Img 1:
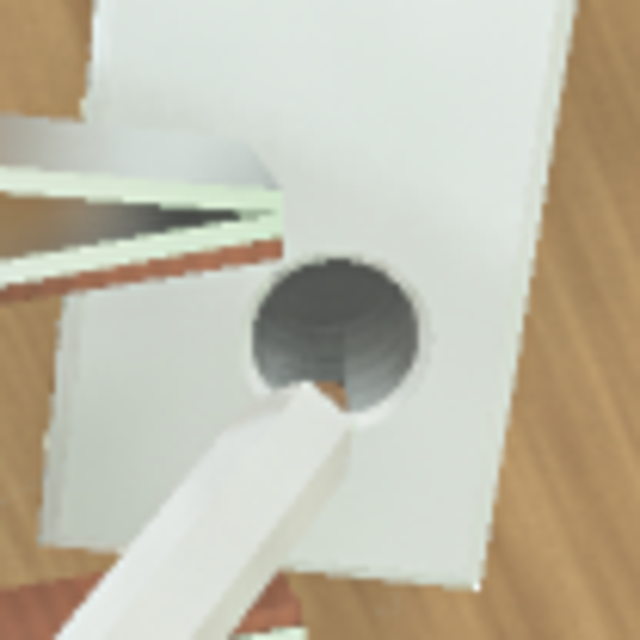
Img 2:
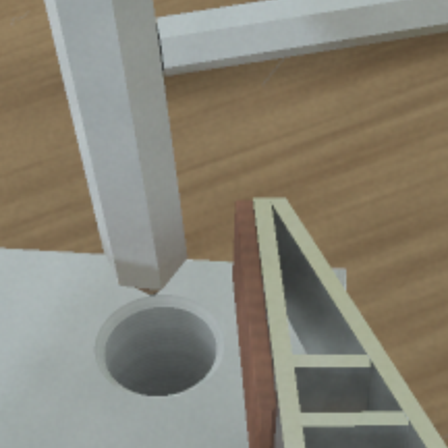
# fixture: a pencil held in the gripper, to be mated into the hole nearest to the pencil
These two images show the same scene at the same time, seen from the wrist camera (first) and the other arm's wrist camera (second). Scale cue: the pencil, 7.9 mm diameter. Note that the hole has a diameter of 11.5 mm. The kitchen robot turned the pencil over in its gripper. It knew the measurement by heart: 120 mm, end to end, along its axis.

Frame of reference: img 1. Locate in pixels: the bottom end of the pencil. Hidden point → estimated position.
(339, 385)
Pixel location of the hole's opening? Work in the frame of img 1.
(335, 342)
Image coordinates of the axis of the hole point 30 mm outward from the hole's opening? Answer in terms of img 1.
(350, 503)
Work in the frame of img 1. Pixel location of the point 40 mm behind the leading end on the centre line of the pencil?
(154, 623)
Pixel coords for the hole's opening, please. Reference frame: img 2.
(159, 345)
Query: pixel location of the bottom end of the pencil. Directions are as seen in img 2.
(152, 292)
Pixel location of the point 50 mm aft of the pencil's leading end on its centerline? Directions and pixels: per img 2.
(106, 42)
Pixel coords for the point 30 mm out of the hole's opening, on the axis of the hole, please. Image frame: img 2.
(132, 140)
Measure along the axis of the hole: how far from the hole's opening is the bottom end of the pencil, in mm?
9 mm
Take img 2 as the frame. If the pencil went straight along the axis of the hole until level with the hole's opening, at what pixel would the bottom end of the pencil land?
(159, 345)
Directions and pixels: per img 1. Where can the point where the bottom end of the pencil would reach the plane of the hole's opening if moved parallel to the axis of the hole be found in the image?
(335, 342)
